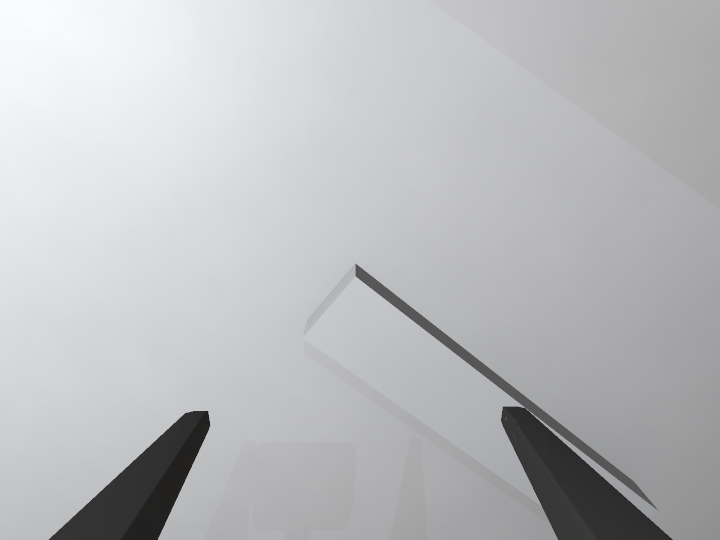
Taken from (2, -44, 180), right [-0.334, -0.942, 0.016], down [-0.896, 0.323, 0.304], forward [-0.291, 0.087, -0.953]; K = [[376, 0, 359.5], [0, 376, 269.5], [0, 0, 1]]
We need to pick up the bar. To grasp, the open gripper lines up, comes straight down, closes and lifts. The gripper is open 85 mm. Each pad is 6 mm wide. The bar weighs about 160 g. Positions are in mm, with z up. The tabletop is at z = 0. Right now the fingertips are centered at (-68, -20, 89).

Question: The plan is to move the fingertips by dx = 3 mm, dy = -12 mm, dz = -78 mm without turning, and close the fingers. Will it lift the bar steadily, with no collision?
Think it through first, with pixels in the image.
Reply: Open fingertips: (288, 295) and (464, 293)
Their height above the table: 11 mm
Way in: clear.
The fingers overlap it by 9 mm from their tips.
They meet a corner or a slope.
That's too steep for friction to hold.
Answer: No
